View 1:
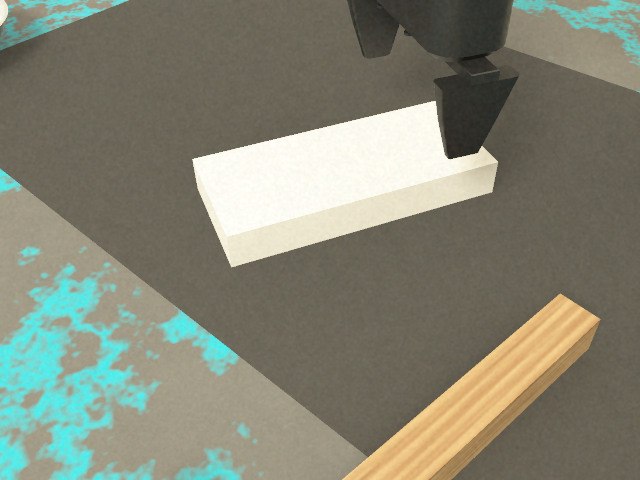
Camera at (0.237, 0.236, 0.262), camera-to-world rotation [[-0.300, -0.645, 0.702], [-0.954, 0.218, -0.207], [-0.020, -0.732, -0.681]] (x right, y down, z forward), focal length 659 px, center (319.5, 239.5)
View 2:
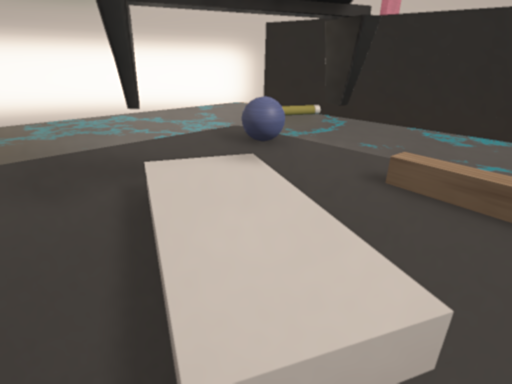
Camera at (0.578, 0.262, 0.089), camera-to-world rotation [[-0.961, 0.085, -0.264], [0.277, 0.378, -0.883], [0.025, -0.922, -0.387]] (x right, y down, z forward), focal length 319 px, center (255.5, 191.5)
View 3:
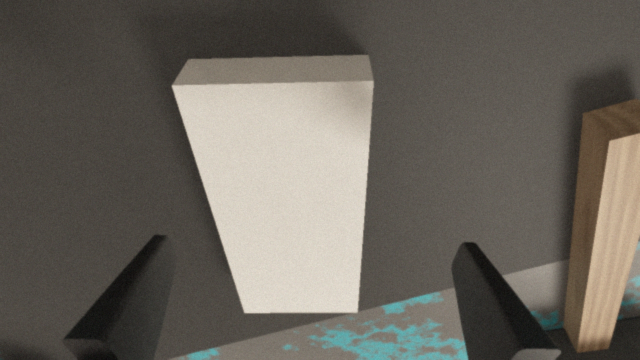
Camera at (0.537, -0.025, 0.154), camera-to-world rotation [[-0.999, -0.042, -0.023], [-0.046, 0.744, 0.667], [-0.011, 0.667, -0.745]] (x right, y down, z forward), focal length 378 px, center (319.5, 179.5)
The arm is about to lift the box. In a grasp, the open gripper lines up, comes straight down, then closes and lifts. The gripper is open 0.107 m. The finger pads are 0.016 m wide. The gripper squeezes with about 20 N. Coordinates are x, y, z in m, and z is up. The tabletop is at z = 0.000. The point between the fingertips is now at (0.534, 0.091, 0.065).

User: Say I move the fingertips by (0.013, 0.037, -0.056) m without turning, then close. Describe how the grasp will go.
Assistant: It's held firmly, and lifts cleanly.
